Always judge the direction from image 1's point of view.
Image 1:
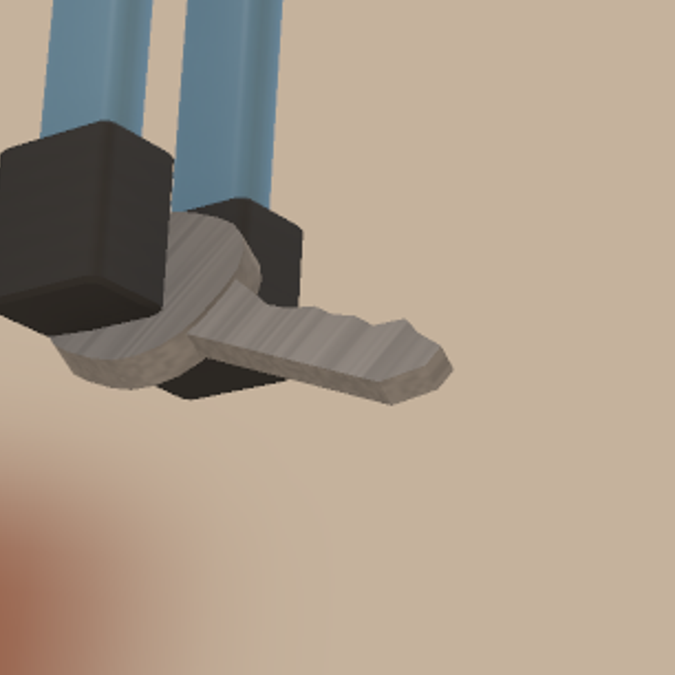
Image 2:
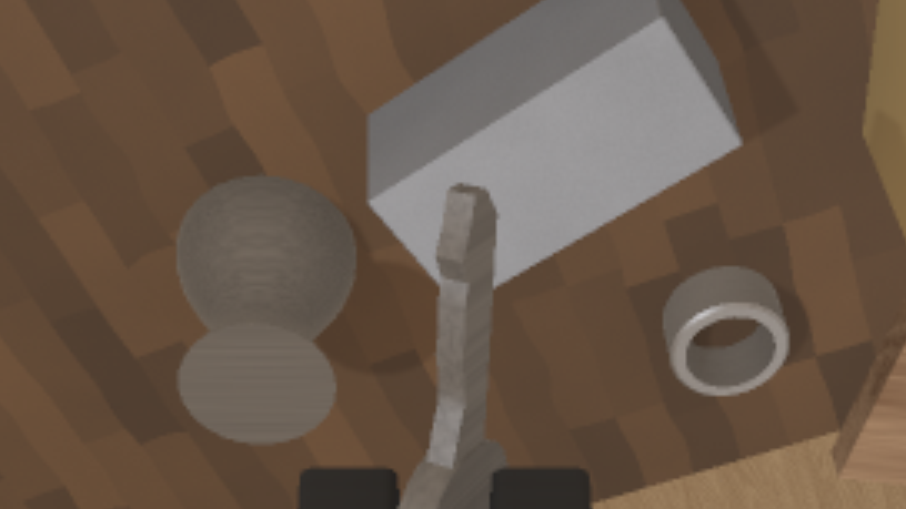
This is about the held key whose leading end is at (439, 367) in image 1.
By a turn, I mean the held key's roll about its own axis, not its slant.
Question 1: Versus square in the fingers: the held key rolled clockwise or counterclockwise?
Clockwise
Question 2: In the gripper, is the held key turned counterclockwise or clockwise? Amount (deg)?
Clockwise, 26.9°
